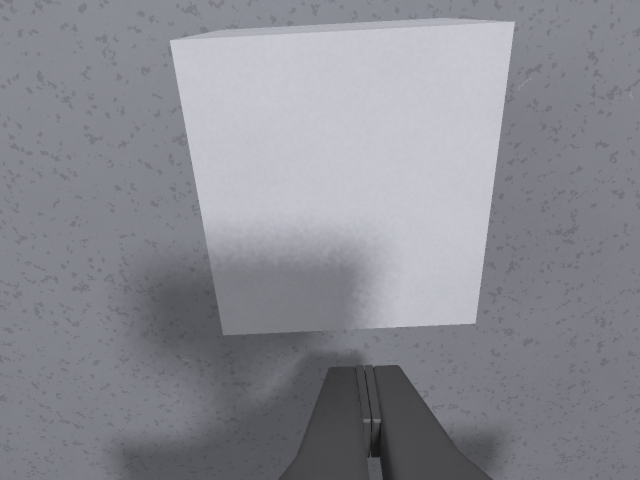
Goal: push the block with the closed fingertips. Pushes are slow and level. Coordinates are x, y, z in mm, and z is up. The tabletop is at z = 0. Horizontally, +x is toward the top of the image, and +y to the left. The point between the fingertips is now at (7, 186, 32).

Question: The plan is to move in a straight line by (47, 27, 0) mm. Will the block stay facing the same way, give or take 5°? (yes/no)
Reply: no

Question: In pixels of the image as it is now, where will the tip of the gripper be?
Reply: (245, 216)

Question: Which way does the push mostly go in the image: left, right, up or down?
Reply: up

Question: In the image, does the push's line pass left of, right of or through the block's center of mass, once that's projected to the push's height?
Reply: Left of it
